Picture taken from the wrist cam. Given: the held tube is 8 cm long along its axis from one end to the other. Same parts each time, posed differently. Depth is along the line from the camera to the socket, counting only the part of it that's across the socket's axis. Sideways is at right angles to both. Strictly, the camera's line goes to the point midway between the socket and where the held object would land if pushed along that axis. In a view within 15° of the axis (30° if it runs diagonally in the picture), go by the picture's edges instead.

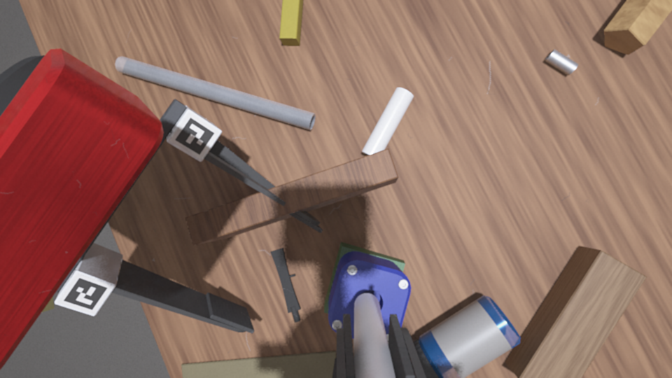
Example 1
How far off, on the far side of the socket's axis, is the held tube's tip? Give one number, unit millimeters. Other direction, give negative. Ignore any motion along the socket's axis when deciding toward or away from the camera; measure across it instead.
-3.1
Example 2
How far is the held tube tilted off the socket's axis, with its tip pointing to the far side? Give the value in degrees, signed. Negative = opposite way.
2
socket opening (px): [370, 303]
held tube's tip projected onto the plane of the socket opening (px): [364, 298]
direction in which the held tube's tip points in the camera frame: [0.05, 0.02, 1.00]
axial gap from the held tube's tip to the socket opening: 11.9 mm

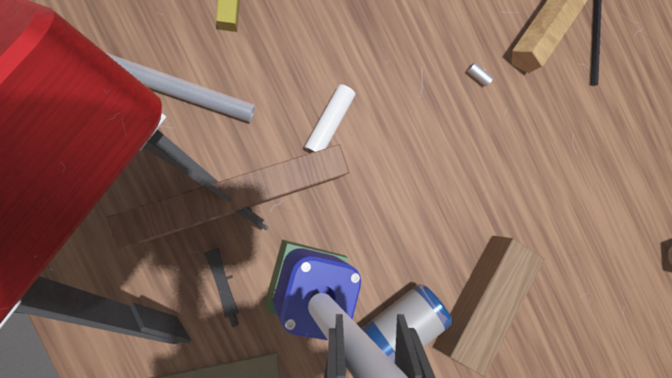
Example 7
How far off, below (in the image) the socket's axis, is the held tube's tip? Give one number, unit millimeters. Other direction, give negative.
-0.6
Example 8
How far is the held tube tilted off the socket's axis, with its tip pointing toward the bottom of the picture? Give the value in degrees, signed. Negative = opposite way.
0
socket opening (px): [323, 299]
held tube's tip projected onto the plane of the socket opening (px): [314, 298]
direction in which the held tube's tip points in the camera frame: [-0.28, 0.01, 0.96]
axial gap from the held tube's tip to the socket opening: 11.8 mm

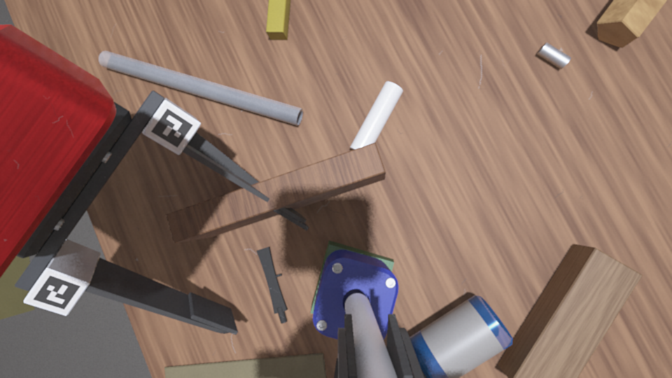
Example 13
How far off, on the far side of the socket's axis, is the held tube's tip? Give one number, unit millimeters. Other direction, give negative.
0.1
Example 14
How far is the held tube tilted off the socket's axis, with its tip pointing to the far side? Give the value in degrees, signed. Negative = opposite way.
0
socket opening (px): [356, 302]
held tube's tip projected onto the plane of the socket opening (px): [356, 302]
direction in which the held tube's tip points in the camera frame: [-0.02, 0.02, 1.00]
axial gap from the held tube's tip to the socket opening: 5.2 mm

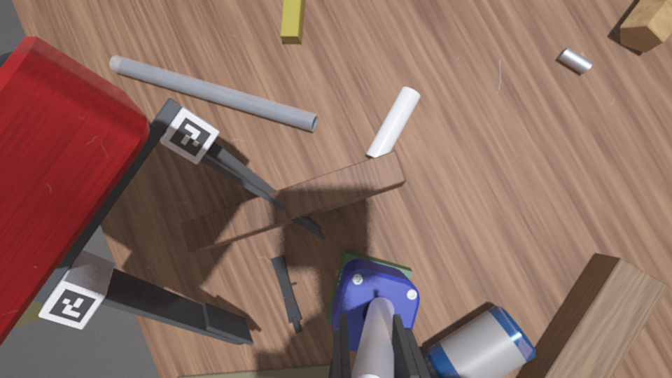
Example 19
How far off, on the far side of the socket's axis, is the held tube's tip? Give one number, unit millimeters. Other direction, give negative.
-1.8
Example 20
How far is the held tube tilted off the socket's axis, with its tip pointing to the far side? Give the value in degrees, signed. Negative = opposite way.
5
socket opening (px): [376, 314]
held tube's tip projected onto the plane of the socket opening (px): [380, 308]
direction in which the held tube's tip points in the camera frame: [0.16, 0.05, 0.99]
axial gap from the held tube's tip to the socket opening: 1.9 mm

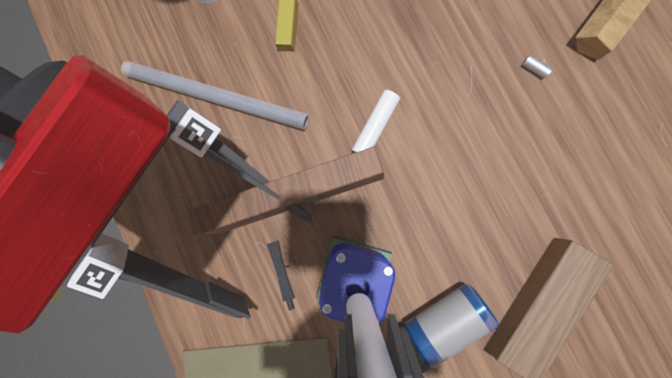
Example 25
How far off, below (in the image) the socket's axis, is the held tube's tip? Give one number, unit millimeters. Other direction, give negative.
1.4
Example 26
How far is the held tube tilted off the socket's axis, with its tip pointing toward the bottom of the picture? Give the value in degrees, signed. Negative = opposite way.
0
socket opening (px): [357, 288]
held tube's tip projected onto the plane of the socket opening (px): [355, 291]
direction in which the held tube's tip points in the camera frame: [0.00, 0.02, 1.00]
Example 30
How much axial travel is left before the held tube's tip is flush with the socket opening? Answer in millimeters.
Can't tell exactly when looking along the axis: about 21 to 42 mm. A side view would help.

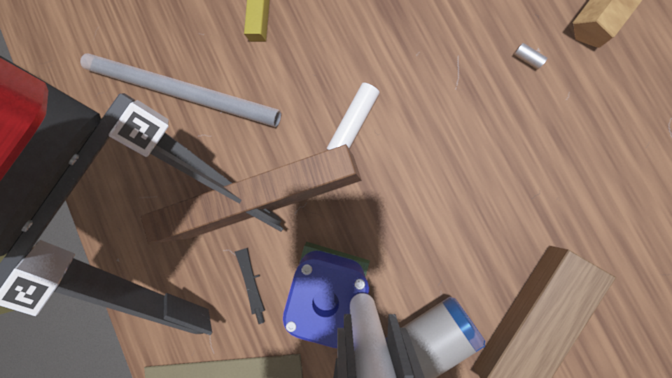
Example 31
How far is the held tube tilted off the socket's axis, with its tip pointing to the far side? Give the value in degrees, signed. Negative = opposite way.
0
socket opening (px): [325, 303]
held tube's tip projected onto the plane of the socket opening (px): [361, 302]
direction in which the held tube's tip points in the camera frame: [0.02, 0.02, 1.00]
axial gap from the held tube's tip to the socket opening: 5.4 mm

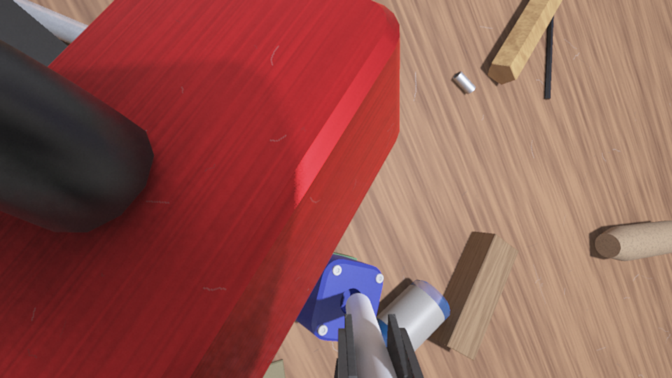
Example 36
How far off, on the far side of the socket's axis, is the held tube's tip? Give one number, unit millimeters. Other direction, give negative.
-2.2
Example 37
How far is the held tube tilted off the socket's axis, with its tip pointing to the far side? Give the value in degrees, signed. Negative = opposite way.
27
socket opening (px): [351, 301]
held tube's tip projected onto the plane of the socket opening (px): [347, 300]
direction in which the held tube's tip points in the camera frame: [-0.01, 0.02, 1.00]
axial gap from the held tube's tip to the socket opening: 9.0 mm

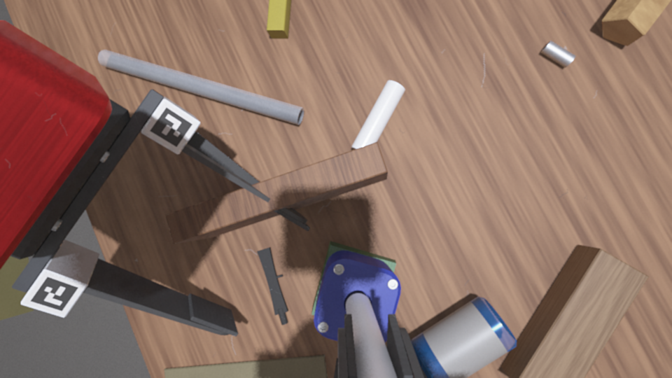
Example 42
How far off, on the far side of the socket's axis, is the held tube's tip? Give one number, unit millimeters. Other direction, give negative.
0.0
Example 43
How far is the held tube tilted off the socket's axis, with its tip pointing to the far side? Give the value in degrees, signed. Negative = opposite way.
0
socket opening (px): [357, 304]
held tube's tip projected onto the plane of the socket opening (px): [357, 304]
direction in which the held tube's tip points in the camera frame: [-0.01, 0.02, 1.00]
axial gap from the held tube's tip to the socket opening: 2.8 mm
